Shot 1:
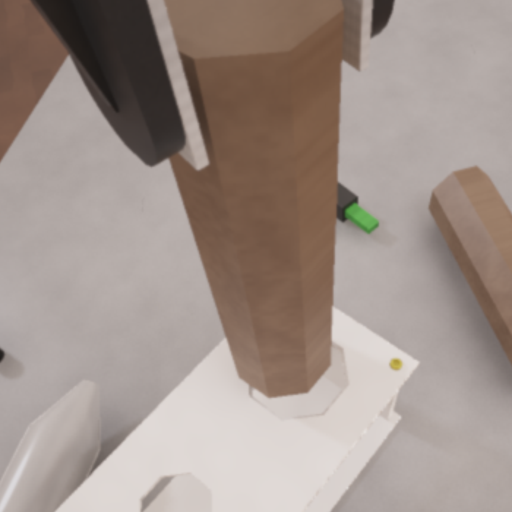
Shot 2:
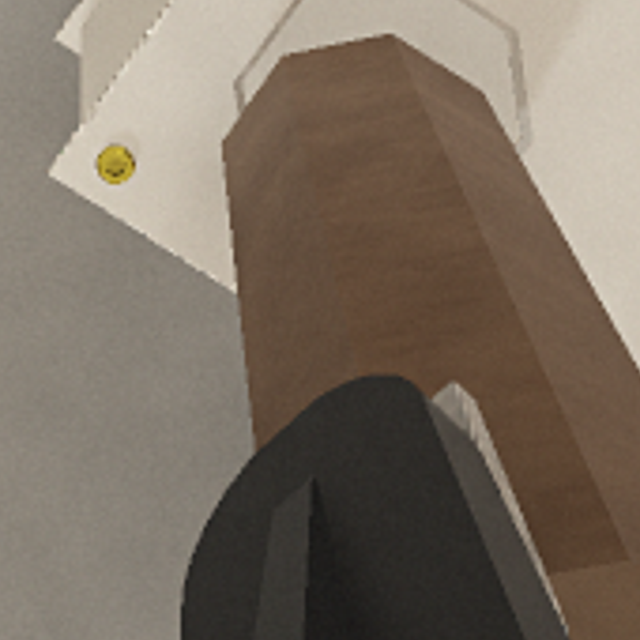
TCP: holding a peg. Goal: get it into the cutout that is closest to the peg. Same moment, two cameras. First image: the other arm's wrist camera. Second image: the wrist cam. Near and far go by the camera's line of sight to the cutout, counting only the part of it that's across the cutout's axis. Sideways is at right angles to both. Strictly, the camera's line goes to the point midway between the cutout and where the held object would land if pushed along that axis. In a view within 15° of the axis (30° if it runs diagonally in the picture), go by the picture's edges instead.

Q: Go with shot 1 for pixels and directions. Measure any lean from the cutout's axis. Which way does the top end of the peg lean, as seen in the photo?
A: Right
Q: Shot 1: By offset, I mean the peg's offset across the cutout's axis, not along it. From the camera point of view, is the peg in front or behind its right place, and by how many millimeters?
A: Behind, 4 mm
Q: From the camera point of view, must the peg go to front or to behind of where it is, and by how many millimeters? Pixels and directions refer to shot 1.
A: To front, 4 mm
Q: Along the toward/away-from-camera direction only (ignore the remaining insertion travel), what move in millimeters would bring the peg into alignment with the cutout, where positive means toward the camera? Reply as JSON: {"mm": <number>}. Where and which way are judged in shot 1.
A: {"mm": 4}
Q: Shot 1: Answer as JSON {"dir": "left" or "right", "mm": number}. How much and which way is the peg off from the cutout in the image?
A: {"dir": "left", "mm": 4}
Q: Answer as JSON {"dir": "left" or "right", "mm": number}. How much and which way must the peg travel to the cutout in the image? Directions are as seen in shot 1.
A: {"dir": "right", "mm": 4}
